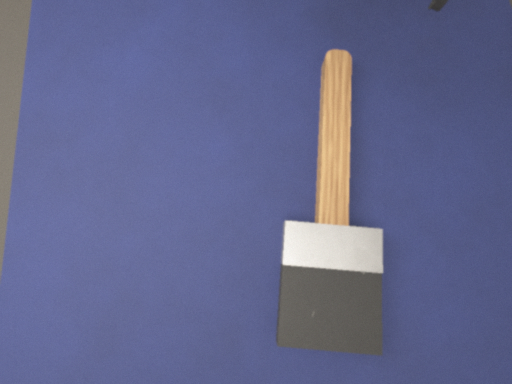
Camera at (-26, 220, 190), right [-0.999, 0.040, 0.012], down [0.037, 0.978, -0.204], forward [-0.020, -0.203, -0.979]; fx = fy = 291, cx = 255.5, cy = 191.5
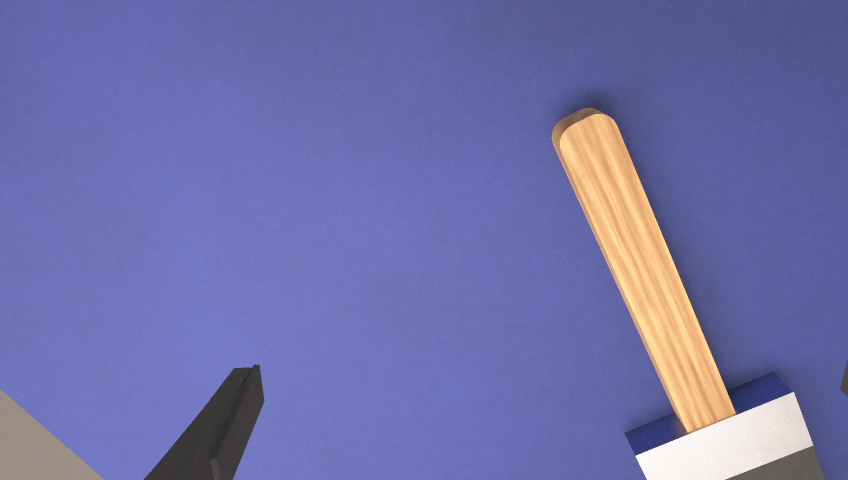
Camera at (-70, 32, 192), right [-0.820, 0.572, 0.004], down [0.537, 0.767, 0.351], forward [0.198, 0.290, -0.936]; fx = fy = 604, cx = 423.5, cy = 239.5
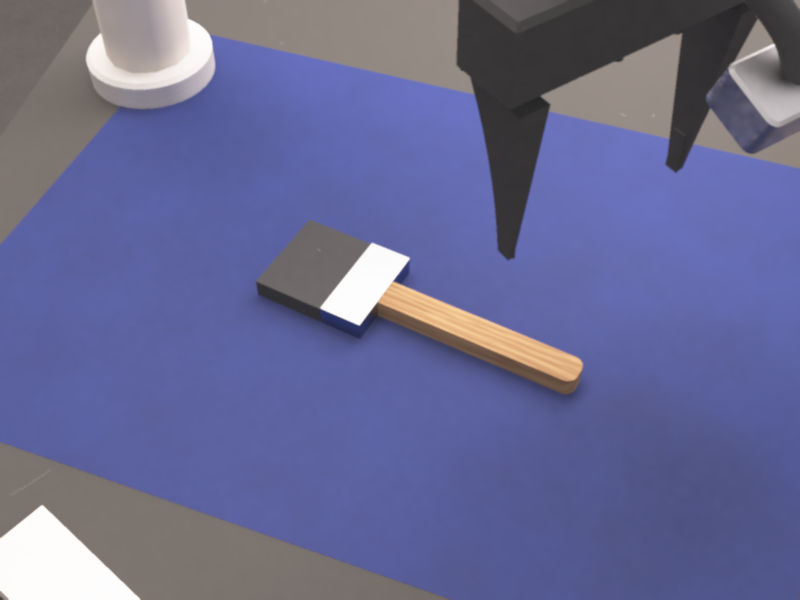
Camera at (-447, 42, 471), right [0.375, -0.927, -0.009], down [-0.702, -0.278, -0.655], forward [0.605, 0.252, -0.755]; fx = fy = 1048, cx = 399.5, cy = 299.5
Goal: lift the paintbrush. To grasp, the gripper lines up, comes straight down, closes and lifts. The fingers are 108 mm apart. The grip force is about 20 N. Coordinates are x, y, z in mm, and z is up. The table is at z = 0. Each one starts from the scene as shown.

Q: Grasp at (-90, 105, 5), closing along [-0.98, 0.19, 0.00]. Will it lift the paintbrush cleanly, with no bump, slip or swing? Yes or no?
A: Yes

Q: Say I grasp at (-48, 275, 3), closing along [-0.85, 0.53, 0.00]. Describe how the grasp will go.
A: It slips out as the fingers close.
